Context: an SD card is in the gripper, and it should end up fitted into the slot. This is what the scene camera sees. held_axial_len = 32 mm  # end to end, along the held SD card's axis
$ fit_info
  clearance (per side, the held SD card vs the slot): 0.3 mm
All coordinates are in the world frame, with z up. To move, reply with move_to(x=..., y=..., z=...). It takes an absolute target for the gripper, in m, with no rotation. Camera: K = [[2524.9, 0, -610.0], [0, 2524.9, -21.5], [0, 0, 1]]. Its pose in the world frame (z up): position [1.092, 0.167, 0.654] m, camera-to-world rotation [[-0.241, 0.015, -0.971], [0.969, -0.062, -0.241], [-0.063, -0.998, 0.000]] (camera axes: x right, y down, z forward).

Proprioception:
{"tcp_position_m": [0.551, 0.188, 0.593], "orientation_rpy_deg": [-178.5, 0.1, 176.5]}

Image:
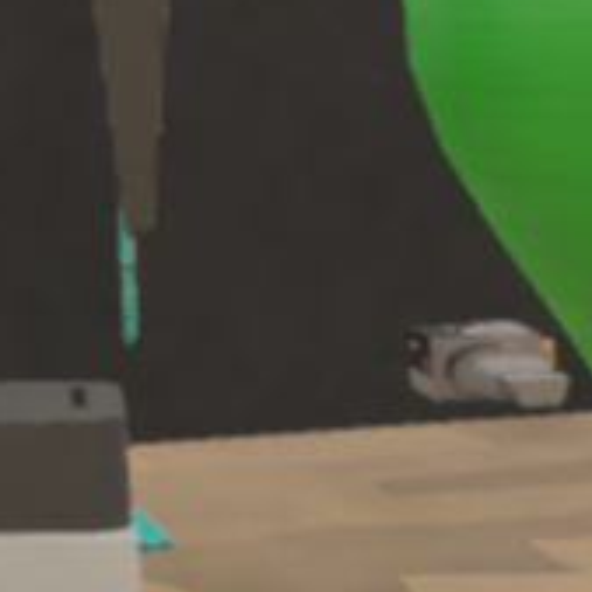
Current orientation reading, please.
[-178.5, 0.1, 176.5]
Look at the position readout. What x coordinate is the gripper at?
0.551
